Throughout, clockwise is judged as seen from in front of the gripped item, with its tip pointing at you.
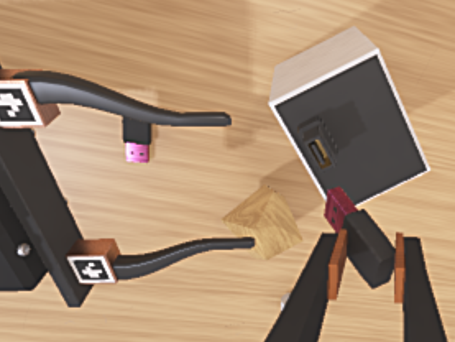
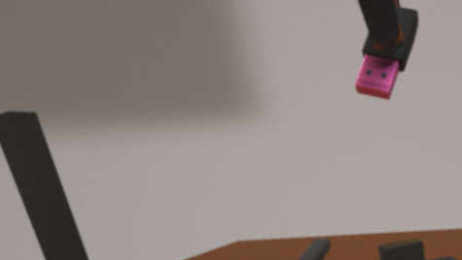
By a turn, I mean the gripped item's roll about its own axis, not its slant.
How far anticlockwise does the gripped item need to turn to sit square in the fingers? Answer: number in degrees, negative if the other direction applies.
-12

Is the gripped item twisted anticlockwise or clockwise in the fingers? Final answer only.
Anticlockwise
